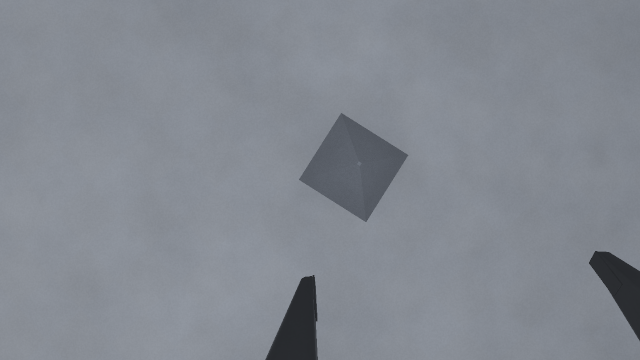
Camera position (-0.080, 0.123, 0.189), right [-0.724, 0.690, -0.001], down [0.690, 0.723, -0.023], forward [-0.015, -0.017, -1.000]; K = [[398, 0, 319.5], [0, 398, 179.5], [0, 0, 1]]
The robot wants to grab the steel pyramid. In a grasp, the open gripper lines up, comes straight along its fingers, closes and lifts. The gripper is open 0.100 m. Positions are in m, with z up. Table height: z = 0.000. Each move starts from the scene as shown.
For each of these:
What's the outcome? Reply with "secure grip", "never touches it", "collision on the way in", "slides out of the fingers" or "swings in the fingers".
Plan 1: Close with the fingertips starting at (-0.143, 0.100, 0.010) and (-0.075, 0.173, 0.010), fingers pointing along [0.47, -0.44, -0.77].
slides out of the fingers
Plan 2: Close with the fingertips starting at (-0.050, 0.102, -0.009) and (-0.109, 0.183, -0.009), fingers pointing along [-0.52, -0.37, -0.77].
collision on the way in
